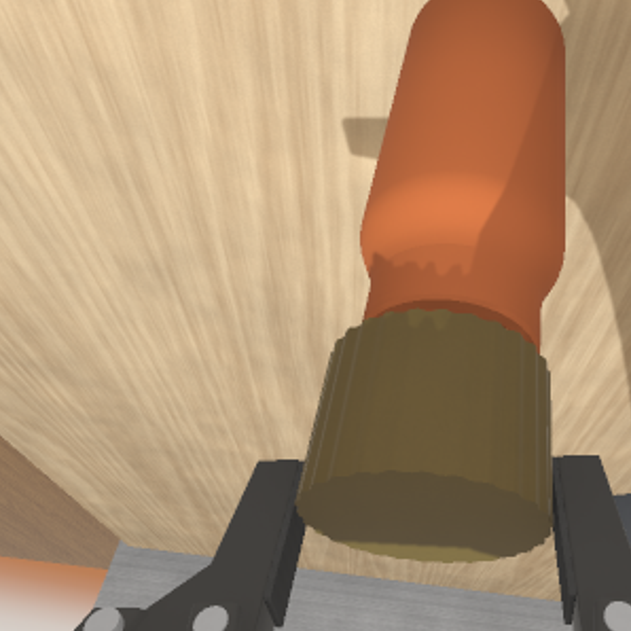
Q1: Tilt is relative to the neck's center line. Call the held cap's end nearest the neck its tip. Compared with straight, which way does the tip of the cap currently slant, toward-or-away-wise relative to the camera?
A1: Away from the camera
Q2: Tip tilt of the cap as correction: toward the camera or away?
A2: As correction, the tip should be tilted 2° toward the camera.
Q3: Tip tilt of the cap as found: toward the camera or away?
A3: As found, the tip is tilted 2° away from the camera.
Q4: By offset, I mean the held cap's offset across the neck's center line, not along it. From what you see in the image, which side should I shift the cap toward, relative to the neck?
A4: The right
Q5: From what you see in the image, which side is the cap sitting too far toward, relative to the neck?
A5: The left
